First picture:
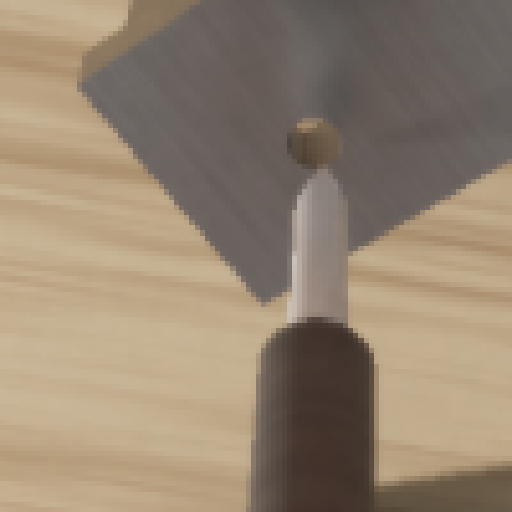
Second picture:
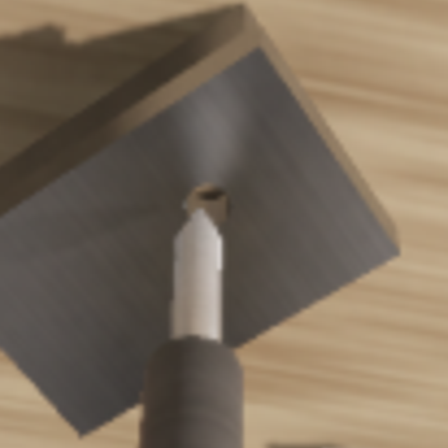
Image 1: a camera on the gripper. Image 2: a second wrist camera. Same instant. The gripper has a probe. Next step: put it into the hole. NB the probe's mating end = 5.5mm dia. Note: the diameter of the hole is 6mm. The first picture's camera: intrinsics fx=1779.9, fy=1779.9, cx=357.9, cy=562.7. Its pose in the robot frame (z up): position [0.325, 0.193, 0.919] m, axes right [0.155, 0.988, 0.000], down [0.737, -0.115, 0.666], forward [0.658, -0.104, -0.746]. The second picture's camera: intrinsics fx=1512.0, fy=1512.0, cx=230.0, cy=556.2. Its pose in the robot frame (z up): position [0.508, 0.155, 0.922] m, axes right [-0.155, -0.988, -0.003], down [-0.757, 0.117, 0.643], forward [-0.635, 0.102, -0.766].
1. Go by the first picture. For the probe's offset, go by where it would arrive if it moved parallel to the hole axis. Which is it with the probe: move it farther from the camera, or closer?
Move it closer to the camera, 1.1 mm.
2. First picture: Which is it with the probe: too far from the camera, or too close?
Too far from the camera, 1.1 mm.
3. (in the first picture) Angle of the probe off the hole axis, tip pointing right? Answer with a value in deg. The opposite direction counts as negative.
0.1
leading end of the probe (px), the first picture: (323, 169)
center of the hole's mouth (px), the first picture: (314, 143)
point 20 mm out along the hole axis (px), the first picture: (310, 240)
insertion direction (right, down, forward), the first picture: [0.00, -0.67, 0.75]
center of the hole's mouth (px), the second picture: (208, 206)
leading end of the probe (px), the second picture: (199, 210)
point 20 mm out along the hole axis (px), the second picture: (206, 284)
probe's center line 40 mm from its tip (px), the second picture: (193, 390)
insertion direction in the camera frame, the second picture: [0.00, -0.64, 0.77]
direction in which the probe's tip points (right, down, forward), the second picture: [0.00, -0.65, 0.76]
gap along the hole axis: 3.5 mm
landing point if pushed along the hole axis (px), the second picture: (200, 198)
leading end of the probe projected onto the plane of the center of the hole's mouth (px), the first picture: (323, 153)
